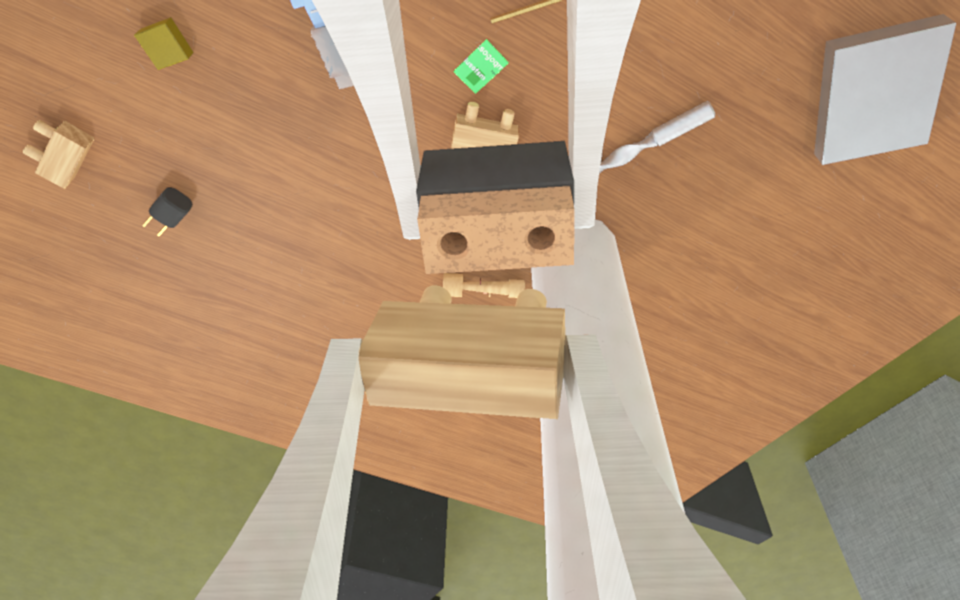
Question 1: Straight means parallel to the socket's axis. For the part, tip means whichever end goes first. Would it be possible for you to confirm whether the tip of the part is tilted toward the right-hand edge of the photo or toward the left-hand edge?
It is tilted toward the right-hand edge.

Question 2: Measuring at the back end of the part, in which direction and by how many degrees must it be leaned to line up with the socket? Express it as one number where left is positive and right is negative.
-10°

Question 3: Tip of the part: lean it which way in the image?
Left

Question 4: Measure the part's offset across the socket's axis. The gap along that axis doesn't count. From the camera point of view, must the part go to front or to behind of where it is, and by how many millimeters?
To front, 2.9 mm

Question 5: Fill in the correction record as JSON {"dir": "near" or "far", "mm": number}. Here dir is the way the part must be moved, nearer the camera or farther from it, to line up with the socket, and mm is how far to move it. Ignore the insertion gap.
{"dir": "near", "mm": 2.9}

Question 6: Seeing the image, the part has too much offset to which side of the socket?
The left

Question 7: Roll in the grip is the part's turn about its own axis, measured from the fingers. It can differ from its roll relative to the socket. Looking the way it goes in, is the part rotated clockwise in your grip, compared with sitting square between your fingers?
No

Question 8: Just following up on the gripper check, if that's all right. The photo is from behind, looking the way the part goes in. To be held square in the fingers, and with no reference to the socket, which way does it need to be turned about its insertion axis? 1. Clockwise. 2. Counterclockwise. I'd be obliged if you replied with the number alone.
1
